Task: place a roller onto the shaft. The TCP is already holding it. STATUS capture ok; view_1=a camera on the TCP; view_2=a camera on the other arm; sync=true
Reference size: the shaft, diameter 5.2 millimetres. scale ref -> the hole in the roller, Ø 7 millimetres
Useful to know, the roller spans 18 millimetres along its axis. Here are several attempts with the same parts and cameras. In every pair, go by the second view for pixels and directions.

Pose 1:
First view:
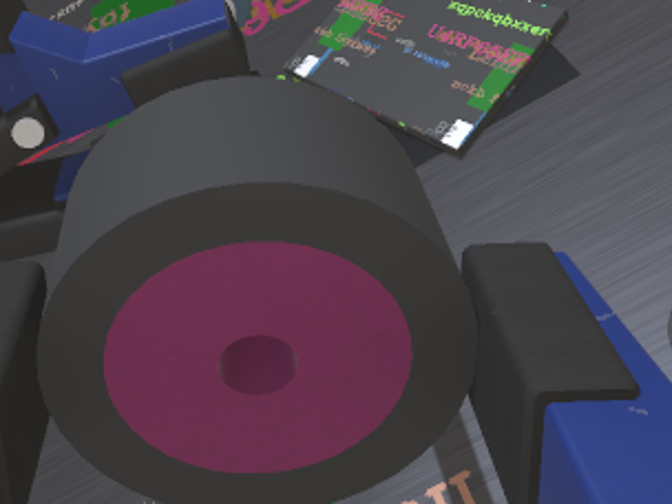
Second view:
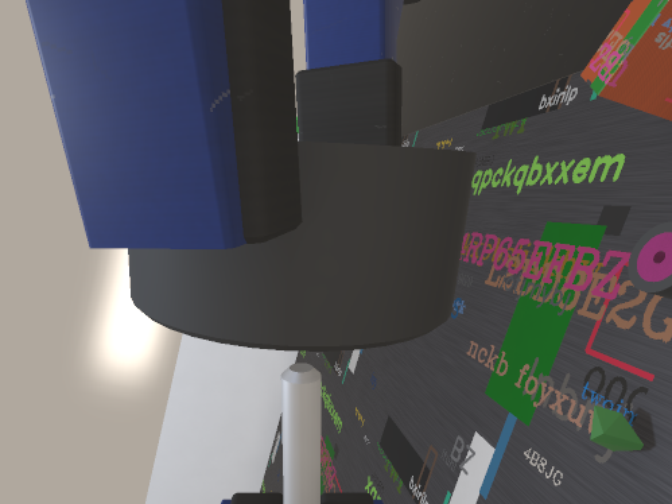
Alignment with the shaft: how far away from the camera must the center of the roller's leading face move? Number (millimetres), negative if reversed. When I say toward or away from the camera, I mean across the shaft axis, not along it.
-2.1
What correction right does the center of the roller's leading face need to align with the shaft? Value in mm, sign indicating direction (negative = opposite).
1.1
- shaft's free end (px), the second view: [301, 367]

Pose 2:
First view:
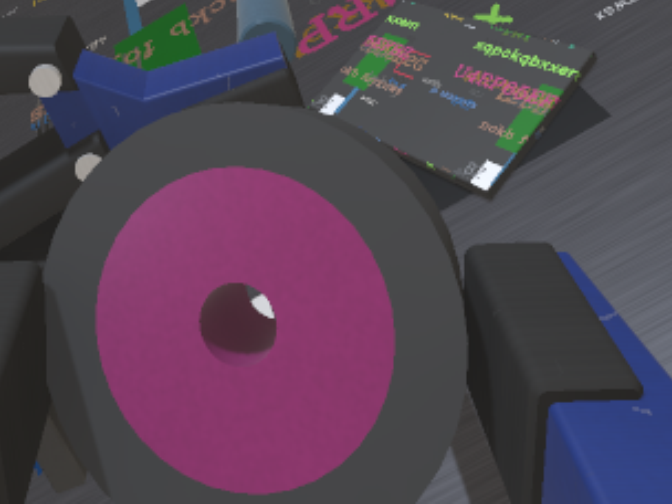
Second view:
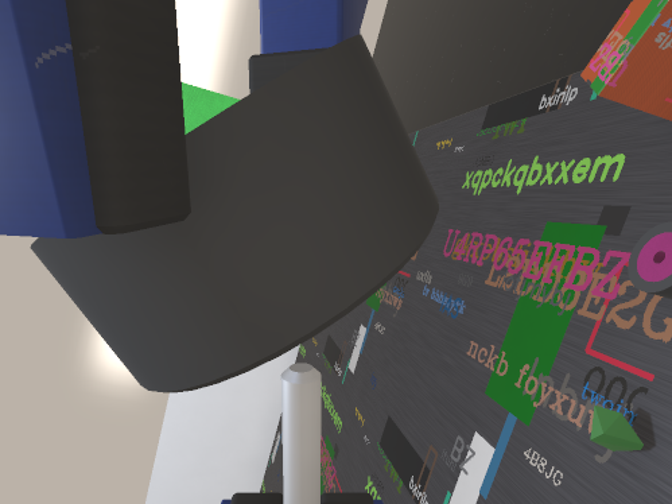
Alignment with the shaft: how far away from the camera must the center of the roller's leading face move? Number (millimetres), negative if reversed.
2.0
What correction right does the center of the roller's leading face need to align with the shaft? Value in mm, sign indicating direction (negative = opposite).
2.1
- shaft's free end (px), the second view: [301, 367]
